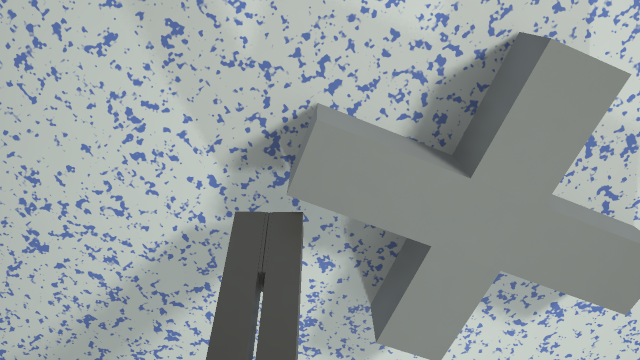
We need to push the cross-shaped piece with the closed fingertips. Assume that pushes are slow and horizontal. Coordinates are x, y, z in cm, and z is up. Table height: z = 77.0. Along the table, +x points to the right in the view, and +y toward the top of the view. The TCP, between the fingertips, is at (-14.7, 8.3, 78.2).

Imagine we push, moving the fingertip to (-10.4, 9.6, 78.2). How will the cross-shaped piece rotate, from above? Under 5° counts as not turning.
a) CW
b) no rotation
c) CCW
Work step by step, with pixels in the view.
The push goes from (270, 222) to (403, 186).
In the view, it goes mostly right.
The center of mass is at (475, 211). Projected to the push's height, it's at (478, 214).
The push's line passes above the center of mass.
Pushing right, above the center of mass, turns it clockwise.
Answer: a

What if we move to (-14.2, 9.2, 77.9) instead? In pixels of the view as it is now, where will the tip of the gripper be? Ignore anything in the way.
(285, 193)

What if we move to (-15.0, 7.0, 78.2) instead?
(265, 255)

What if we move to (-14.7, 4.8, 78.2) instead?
(274, 306)

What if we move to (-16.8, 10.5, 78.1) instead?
(203, 157)
